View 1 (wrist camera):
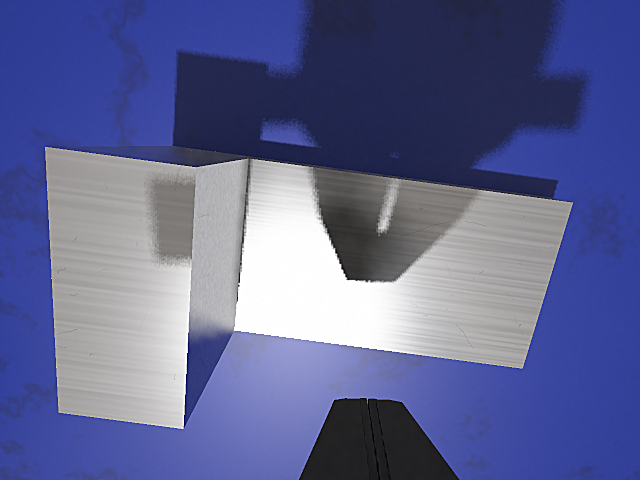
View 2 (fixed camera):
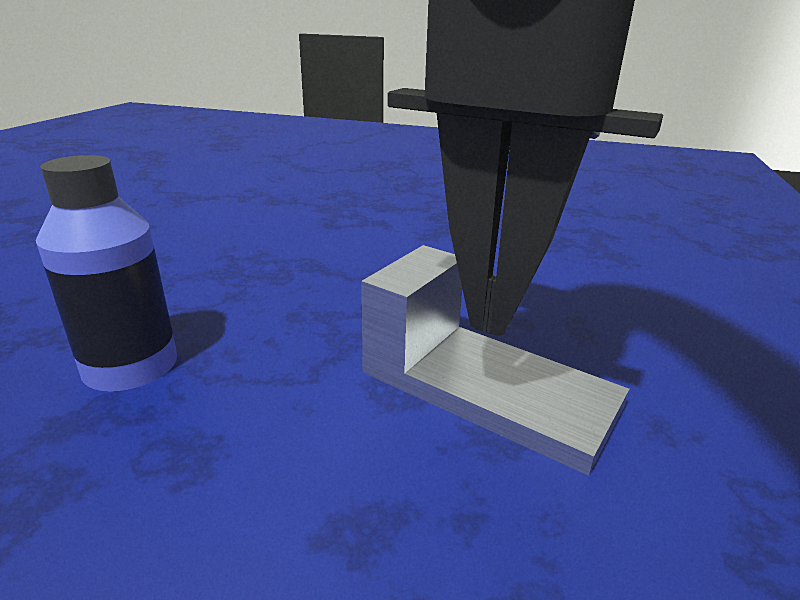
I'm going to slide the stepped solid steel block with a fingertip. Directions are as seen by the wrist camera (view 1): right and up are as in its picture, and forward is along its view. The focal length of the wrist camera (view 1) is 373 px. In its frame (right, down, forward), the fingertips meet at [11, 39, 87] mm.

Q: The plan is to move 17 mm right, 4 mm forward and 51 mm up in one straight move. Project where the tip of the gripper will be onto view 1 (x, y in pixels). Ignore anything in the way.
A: [433, 188]

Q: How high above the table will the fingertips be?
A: 33 mm

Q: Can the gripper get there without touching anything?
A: Yes

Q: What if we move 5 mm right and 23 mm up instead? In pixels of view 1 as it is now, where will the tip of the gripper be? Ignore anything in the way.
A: [386, 308]
